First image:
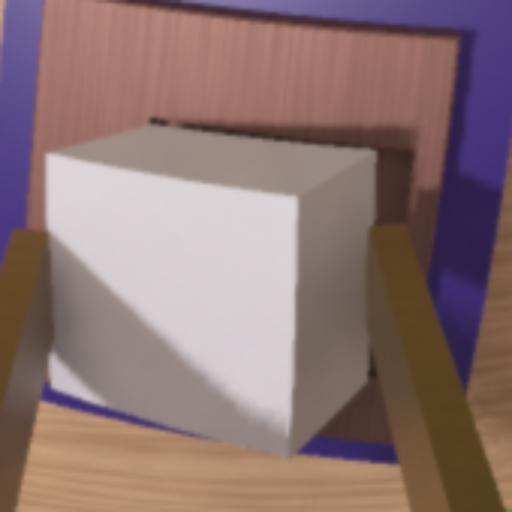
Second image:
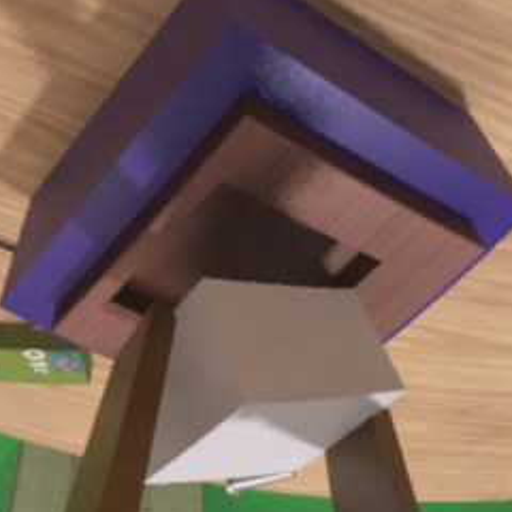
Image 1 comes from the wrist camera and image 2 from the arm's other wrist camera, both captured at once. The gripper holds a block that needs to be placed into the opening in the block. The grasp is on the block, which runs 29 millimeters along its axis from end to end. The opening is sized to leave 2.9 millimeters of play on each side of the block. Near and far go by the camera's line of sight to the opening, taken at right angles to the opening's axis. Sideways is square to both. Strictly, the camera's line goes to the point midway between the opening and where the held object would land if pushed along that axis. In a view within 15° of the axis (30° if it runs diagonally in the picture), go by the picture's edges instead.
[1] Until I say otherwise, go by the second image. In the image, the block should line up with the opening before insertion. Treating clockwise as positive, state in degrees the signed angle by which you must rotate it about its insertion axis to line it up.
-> +6°
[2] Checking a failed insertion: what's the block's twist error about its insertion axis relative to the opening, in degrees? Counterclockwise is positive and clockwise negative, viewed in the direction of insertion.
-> 6°
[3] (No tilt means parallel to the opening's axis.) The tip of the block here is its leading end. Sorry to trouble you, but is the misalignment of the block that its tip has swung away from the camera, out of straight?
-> No
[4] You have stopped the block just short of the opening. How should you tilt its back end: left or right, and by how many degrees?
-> Left, 13°
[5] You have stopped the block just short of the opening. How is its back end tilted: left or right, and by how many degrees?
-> Right, 13°
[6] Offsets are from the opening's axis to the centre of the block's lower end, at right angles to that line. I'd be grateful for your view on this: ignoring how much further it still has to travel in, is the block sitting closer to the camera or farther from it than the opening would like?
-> farther
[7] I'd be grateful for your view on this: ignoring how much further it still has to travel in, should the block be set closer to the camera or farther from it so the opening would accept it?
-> closer
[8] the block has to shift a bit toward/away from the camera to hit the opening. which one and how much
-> toward, 4.4 mm
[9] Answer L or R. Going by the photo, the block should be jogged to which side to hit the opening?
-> R
